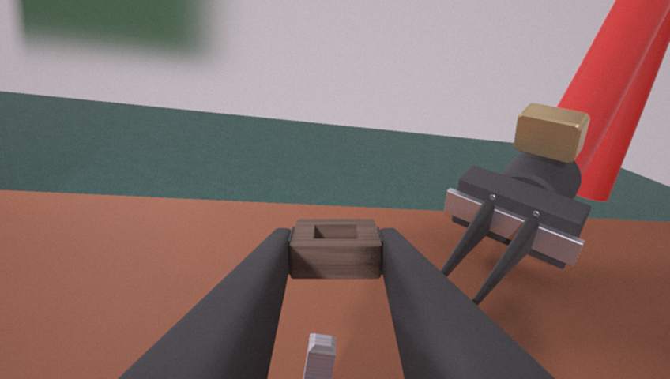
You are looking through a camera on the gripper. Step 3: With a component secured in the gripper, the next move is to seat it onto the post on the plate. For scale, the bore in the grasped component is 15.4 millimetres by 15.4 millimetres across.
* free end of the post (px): (323,339)
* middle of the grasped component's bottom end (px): (335,261)
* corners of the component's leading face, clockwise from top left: (297,246), (373,246), (381,279), (290,279)
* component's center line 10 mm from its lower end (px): (335,235)
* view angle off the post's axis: 51°
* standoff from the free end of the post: 24.8 mm
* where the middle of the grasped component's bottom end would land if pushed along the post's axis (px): (325,318)
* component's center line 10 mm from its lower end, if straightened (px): (339,236)
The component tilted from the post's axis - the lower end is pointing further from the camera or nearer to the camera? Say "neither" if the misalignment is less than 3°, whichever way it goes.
nearer
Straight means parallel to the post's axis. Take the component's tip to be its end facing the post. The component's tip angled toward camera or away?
toward
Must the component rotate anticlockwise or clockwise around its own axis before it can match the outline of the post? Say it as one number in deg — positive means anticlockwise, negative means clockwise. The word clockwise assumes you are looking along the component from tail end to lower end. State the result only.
0
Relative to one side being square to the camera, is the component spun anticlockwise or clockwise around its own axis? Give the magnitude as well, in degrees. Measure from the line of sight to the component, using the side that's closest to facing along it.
0°
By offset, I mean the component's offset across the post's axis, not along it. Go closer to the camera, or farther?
Closer.
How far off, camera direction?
12.1 mm too far from the camera.
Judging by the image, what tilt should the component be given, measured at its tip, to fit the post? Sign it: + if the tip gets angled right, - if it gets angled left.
-9°
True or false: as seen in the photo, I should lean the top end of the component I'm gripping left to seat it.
False
